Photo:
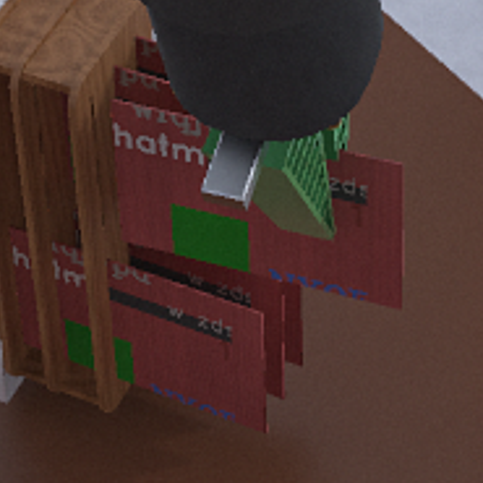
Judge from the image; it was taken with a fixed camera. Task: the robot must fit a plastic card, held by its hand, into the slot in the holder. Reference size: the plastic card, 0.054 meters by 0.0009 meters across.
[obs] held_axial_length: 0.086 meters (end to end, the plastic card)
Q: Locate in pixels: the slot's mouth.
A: (97, 164)

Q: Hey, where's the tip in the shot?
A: (116, 171)

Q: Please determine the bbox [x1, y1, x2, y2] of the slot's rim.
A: [90, 97, 104, 228]

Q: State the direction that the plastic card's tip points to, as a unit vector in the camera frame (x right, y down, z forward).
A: [-0.92, -0.15, 0.37]

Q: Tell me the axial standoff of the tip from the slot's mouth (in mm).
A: 6.2 mm

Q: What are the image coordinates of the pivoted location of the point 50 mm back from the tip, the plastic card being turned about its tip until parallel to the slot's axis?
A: (273, 222)

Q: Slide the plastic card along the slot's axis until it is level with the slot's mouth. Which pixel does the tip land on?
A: (97, 165)

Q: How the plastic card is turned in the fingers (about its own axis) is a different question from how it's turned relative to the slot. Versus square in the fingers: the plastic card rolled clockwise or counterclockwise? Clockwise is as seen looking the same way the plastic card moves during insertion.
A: clockwise

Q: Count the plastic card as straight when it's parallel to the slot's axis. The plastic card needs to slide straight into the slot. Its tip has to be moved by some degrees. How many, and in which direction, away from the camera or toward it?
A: 2 degrees, away from the camera.

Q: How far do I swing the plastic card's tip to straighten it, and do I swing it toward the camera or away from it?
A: 2°, away from the camera

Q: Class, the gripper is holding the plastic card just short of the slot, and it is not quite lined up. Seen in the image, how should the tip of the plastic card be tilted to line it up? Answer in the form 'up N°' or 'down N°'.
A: up 5°

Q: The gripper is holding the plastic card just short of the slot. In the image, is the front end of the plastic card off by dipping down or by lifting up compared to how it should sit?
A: down
